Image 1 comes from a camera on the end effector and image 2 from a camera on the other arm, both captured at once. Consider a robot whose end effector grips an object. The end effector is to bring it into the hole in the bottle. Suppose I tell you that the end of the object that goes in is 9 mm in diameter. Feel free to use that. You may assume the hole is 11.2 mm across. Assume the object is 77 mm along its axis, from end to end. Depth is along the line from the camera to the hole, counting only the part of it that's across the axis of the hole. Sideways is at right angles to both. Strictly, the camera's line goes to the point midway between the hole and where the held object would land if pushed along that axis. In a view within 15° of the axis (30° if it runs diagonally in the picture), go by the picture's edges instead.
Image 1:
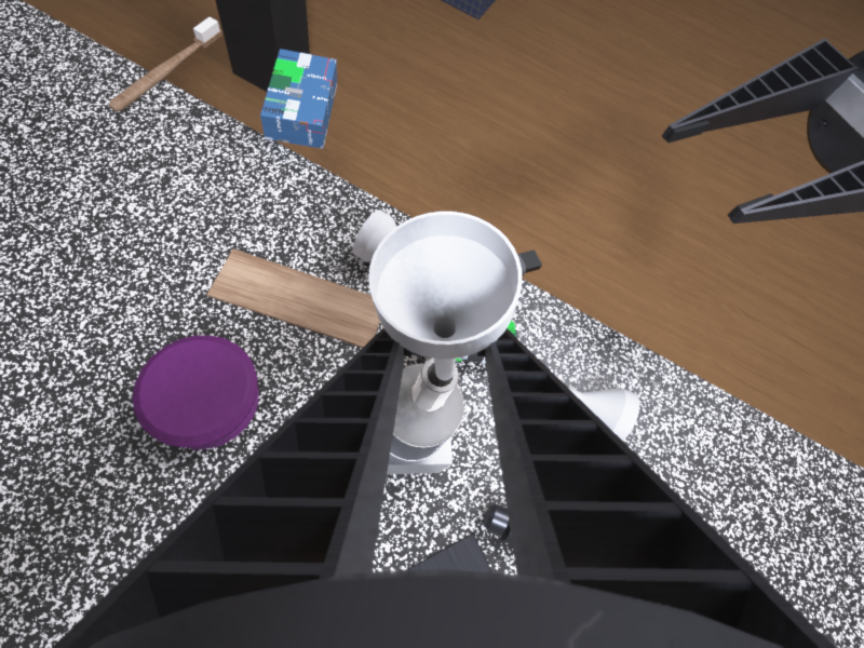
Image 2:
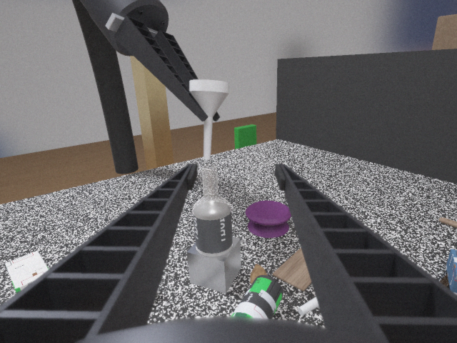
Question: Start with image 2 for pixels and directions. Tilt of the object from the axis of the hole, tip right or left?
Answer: left
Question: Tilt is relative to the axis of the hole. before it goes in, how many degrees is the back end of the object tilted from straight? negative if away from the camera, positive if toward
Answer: -9°
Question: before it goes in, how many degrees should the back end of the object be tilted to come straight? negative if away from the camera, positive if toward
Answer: +9°
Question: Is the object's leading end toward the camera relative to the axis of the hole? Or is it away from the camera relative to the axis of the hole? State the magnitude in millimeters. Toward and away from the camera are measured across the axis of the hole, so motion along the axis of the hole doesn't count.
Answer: away, 1 mm
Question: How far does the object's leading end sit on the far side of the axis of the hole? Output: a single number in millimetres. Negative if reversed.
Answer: +1
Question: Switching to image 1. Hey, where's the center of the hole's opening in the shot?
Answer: [440, 374]
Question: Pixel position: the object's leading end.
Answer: [444, 371]
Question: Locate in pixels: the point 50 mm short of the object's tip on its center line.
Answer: [444, 318]
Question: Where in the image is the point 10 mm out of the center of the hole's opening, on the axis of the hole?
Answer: [444, 366]
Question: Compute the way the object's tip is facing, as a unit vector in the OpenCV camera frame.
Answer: [0.02, 0.42, 0.91]
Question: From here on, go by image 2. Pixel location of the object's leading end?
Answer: [206, 159]
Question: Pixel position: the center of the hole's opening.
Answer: [209, 166]
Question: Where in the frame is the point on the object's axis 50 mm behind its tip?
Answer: [208, 109]
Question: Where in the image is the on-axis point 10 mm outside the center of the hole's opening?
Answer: [208, 157]
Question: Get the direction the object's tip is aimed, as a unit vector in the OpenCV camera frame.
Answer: [-0.05, 0.98, 0.19]
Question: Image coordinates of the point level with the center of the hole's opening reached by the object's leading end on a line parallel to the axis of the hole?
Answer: [207, 166]
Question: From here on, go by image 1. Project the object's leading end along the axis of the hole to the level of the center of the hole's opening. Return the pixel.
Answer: [440, 378]
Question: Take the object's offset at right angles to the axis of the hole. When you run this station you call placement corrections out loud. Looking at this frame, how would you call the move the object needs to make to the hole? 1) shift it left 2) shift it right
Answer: 1
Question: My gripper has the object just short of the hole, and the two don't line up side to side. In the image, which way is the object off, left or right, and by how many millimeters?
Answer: Right, 1 mm
